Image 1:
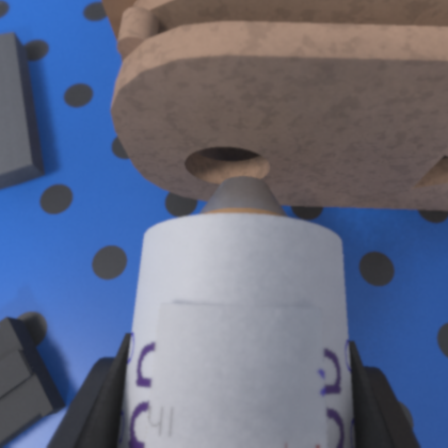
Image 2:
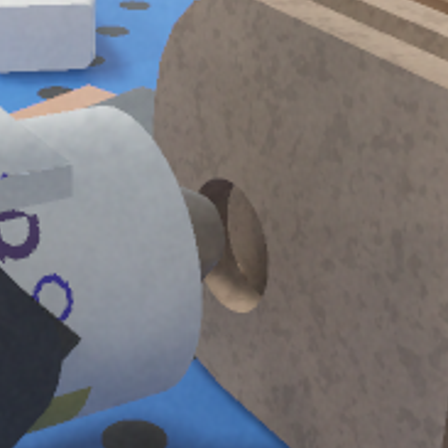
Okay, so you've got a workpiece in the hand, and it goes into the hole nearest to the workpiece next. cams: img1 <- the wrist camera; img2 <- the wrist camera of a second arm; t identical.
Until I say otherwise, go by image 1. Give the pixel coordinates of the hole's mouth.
(227, 167)
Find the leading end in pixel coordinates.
(244, 185)
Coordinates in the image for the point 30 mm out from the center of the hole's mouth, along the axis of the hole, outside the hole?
(218, 342)
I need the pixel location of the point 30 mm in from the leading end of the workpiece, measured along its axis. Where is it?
(238, 384)
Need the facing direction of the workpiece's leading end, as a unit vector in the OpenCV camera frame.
[0.03, -0.92, 0.39]
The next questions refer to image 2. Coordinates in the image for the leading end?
(205, 229)
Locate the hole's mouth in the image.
(228, 245)
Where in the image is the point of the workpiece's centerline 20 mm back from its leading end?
(39, 269)
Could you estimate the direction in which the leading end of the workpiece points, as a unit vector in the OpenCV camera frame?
[0.85, -0.16, 0.51]
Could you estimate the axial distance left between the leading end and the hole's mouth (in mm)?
5.6 mm
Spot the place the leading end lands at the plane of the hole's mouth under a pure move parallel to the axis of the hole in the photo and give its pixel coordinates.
(247, 219)
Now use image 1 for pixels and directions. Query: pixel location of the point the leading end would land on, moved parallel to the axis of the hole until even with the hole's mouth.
(245, 155)
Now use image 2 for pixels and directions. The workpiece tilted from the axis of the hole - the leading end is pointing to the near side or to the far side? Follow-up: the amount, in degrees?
0°
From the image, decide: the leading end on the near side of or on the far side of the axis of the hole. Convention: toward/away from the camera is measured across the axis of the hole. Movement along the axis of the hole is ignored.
Near side
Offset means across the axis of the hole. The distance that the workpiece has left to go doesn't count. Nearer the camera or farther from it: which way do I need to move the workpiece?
Farther from it.
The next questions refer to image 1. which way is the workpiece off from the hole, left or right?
right
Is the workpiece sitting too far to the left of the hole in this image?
No
